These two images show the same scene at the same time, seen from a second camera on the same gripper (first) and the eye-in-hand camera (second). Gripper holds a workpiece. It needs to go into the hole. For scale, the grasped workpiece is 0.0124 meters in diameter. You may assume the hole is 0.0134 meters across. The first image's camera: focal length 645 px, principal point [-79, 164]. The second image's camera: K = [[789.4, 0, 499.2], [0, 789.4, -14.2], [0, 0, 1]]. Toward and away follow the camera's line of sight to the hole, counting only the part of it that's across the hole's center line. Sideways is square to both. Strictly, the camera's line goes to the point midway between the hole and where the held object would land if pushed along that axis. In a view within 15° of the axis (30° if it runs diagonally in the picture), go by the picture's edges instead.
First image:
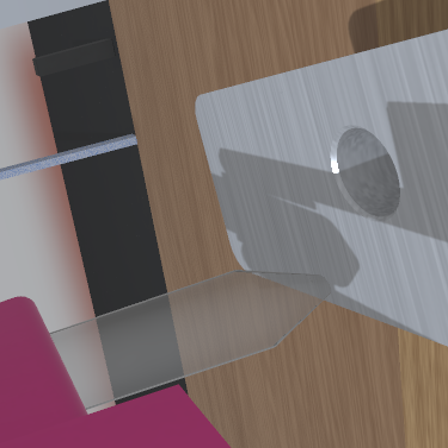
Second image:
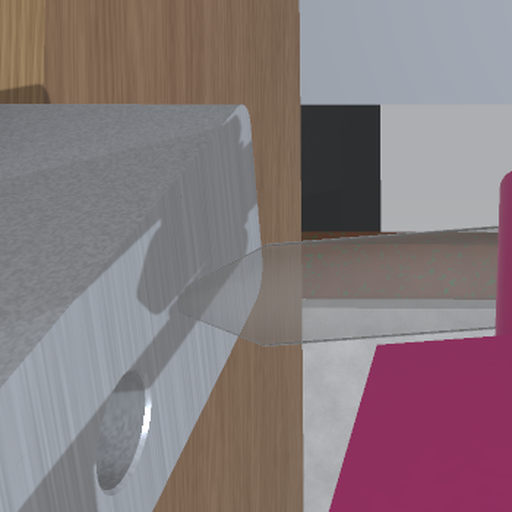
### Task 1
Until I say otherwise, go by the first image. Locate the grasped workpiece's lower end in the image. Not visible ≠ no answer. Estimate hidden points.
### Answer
[324, 284]
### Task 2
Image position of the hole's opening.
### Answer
[362, 173]
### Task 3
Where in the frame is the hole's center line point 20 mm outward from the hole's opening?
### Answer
[226, 208]
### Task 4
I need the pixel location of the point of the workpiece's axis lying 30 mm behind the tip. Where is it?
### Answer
[135, 347]
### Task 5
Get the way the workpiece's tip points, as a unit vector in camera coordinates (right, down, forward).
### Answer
[0.94, -0.34, -0.05]
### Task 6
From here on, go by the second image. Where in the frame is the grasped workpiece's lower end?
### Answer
[182, 300]
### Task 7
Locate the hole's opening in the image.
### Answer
[125, 428]
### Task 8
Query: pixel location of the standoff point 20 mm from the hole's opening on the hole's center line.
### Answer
[280, 430]
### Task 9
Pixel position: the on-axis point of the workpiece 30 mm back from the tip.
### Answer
[412, 282]
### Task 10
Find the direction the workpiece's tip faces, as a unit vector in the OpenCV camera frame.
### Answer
[-1.00, 0.08, 0.02]
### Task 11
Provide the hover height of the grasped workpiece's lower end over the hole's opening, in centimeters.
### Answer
0.71 cm
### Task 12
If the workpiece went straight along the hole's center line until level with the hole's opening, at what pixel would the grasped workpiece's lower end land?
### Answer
[127, 300]
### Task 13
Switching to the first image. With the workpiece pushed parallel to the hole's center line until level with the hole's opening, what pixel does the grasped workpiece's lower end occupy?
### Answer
[370, 272]
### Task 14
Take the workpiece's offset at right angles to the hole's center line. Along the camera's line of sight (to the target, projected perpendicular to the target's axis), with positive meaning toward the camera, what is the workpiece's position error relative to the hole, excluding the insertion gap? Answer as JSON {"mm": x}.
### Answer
{"mm": -8.3}
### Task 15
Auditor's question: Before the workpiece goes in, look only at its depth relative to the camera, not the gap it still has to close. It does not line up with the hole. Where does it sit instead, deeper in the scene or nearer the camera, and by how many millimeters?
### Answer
Deeper in the scene, 8.3 mm
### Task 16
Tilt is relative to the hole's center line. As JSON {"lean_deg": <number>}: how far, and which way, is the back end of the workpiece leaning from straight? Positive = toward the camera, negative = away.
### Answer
{"lean_deg": -2}
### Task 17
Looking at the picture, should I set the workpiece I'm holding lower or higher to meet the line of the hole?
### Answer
higher
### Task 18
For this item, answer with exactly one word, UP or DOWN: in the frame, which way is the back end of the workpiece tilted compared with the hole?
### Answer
DOWN
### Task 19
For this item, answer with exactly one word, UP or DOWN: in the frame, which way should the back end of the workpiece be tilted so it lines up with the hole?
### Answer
UP
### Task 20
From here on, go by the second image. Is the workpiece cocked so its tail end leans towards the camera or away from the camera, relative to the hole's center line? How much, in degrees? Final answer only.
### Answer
towards, 3°
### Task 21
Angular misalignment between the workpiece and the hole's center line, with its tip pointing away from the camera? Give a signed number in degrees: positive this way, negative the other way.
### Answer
3
